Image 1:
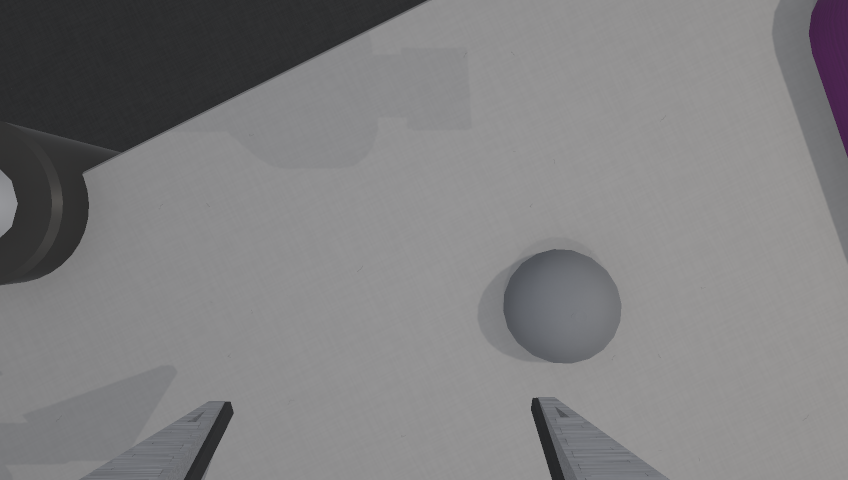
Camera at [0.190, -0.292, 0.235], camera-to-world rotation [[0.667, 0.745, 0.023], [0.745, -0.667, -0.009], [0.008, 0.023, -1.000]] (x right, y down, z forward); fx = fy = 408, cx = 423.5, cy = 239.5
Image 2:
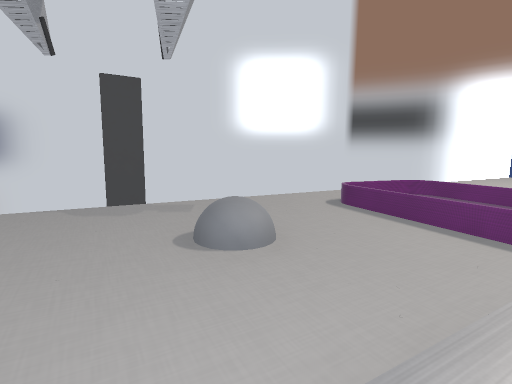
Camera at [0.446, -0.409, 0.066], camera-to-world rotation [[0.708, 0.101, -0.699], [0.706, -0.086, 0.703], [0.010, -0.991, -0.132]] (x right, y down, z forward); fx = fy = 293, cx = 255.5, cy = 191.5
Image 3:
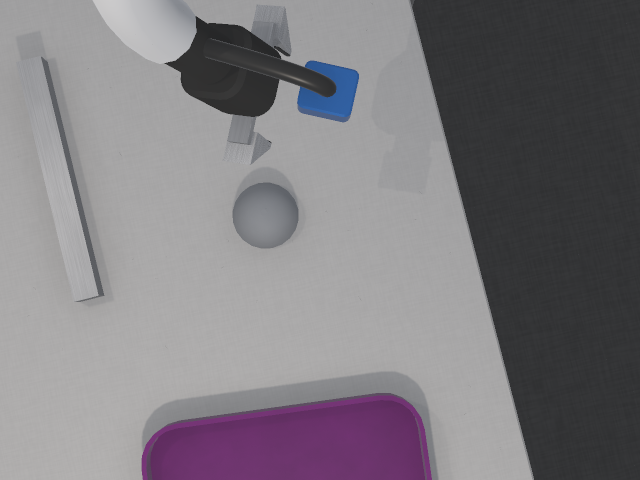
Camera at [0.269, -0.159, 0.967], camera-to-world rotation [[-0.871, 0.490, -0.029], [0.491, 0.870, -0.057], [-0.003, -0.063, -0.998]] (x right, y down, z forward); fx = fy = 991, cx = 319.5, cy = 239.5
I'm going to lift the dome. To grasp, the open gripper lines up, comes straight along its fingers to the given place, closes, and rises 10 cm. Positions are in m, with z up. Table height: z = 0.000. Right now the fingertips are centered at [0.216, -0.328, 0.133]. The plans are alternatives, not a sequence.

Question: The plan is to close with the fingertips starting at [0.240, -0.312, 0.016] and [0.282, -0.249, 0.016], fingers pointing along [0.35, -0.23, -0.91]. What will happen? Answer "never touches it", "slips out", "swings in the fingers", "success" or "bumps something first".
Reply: bumps something first

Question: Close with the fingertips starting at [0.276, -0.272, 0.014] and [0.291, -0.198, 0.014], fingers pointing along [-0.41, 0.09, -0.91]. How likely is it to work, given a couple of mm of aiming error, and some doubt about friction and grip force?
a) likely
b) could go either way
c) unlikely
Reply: c

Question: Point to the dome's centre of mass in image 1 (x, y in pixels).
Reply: [566, 309]

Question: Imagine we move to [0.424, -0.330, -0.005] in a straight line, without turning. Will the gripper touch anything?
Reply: Yes.
